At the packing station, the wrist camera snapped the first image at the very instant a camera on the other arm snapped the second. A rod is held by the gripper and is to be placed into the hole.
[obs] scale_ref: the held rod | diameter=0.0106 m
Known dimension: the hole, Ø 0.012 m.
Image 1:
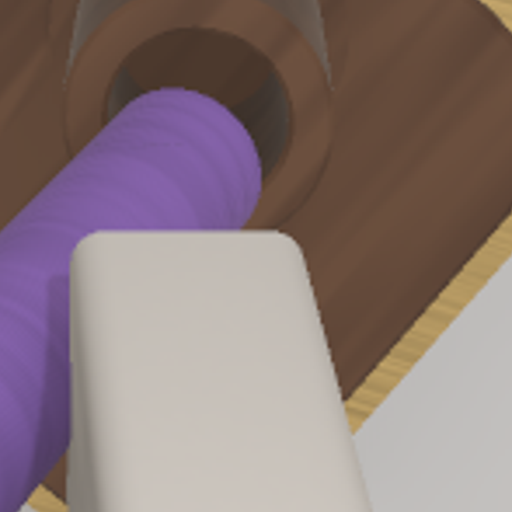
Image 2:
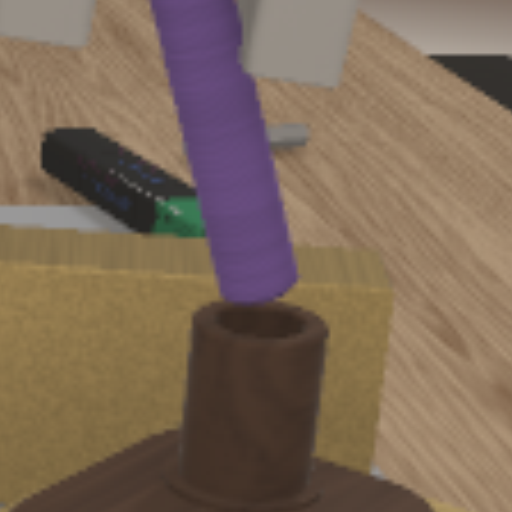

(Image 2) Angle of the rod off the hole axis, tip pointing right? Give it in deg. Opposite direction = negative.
17
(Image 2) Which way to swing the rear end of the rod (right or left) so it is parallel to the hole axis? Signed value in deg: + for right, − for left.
17
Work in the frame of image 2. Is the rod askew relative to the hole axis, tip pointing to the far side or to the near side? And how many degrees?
far side, 6 degrees
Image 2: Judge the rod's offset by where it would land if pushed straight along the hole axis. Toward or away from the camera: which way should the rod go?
Away from the camera
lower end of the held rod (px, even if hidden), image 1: x=187, y=162
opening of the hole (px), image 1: x=197, y=120
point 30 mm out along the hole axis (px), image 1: x=195, y=283
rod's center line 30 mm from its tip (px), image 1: x=17, y=353
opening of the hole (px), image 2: x=260, y=320
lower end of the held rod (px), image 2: x=260, y=290
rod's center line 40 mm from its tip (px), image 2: x=193, y=1
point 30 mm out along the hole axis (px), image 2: x=282, y=99
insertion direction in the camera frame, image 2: [-0.03, 0.97, 0.26]
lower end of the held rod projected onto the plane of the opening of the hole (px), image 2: x=257, y=323
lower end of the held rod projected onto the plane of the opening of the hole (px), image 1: x=187, y=139
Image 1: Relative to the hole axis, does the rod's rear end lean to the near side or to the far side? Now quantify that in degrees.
far side, 4 degrees
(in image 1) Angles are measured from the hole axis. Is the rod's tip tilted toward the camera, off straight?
Yes.
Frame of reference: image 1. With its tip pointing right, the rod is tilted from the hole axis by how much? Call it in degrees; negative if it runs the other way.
18
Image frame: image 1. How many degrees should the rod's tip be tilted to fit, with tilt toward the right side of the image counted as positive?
-18°
